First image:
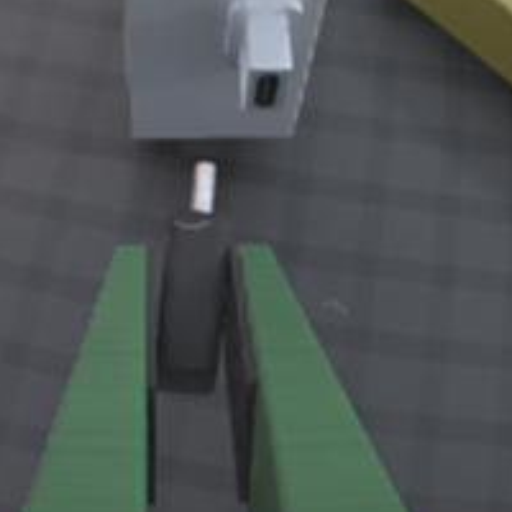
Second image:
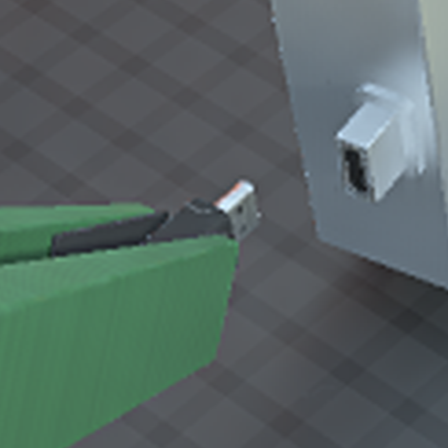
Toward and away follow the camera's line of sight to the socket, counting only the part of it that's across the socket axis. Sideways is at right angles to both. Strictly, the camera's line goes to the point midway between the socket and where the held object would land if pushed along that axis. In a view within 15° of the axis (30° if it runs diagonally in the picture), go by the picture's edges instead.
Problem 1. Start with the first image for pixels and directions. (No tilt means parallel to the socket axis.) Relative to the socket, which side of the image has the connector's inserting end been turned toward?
Right
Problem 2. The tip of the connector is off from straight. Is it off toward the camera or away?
away
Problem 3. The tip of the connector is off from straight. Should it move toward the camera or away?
toward
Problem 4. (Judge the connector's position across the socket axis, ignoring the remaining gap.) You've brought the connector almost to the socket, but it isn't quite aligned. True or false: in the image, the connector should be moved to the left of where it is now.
False
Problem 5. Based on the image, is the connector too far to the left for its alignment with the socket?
Yes
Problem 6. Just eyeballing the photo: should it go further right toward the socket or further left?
It should go further right.
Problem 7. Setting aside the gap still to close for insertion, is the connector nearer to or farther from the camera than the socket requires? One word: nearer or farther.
nearer
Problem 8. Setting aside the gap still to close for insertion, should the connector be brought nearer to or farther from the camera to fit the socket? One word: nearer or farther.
farther
